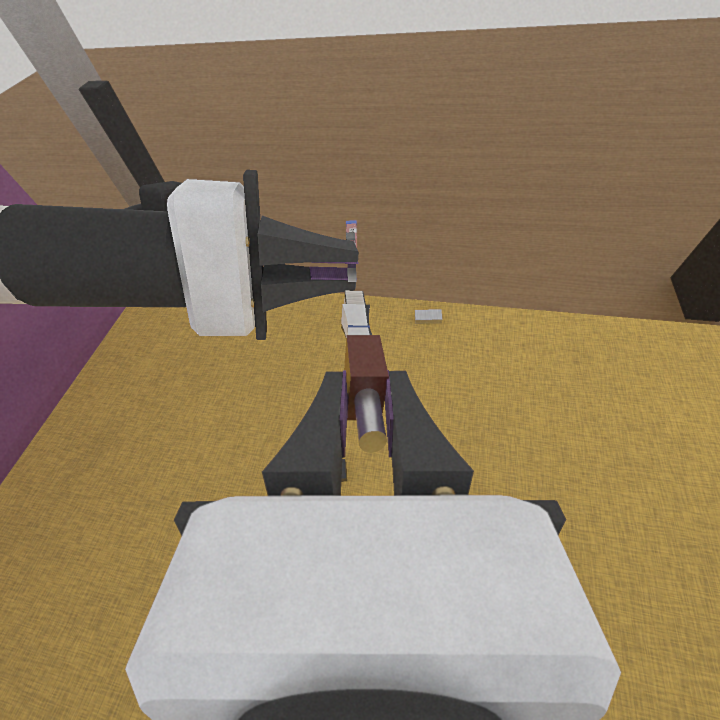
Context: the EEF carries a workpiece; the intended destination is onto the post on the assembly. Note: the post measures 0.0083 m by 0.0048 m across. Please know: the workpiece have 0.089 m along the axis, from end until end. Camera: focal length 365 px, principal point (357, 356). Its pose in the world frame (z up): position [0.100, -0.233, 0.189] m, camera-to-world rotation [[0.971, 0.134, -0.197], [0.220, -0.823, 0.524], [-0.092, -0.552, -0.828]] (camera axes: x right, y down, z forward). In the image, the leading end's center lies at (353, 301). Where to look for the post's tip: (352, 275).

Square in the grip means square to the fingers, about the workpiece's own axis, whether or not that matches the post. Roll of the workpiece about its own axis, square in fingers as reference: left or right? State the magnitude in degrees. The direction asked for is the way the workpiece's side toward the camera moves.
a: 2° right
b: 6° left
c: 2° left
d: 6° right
d
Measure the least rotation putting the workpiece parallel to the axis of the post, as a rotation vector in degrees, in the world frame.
[-4, -2, -3]
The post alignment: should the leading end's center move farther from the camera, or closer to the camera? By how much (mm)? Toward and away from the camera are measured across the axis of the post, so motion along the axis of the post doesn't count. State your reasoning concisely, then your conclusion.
Leading end at (353, 301), post at (352, 275)
Gap along the axis ≈ 22.7 mm
Pushed straight on, it lands at (353, 283)
Its miss has a component of 8.5 px farther from the camera
Scale that way ≈ 1.66 px/mm
Offset = 8.5 / 1.66 = 5.1 mm
Final answer: Closer, 5.1 mm
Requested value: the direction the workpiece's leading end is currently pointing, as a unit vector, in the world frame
[-0.32, 0.91, -0.28]
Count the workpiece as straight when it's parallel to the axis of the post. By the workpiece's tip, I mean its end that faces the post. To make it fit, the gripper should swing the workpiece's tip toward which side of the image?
Right
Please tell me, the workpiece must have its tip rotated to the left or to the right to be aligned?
To the right.
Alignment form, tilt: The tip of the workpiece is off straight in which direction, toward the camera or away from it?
The tip is off straight by 4° toward the camera.
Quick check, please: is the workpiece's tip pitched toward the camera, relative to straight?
Yes
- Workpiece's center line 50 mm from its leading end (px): (362, 364)
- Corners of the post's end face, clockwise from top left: (347, 268), (356, 267), (356, 281), (347, 282)
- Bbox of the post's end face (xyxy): [347, 267, 356, 282]
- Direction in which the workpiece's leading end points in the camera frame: [-0.08, -0.63, 0.77]
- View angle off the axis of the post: 23°
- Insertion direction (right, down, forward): [-0.02, -0.58, 0.82]
